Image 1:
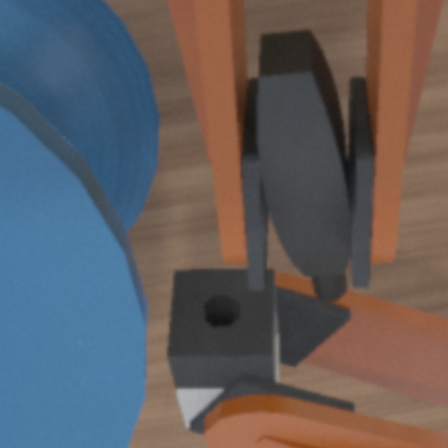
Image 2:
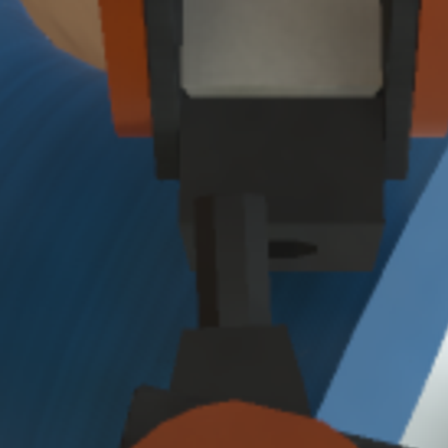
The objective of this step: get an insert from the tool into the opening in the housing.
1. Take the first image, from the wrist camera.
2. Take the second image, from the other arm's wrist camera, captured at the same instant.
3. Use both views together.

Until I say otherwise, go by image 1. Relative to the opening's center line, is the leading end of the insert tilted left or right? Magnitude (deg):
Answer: 7° right

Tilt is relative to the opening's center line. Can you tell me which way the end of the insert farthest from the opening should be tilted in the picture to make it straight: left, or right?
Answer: Right

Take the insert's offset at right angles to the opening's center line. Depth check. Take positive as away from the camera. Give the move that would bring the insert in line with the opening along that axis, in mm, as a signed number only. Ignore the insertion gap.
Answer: -2

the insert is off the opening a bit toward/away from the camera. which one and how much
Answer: away, 2 mm

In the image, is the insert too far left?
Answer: No

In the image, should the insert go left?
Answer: Yes

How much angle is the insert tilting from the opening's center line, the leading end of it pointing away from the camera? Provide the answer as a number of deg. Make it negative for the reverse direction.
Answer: 2

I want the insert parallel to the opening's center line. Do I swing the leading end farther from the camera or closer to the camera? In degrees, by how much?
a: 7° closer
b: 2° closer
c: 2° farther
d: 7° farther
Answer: b
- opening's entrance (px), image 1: (221, 311)
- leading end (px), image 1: (330, 288)
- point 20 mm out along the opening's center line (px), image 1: (208, 224)
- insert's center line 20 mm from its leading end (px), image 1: (315, 206)
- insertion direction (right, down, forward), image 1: [0.01, 0.57, 0.82]
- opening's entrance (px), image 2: (281, 249)
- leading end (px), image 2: (229, 198)
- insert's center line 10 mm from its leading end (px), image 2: (236, 348)
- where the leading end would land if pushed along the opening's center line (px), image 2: (229, 192)
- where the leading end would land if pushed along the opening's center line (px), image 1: (330, 289)

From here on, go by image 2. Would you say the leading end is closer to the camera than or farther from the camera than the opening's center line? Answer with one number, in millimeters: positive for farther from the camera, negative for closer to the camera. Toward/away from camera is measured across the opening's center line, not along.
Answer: -16

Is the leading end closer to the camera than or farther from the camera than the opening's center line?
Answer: closer
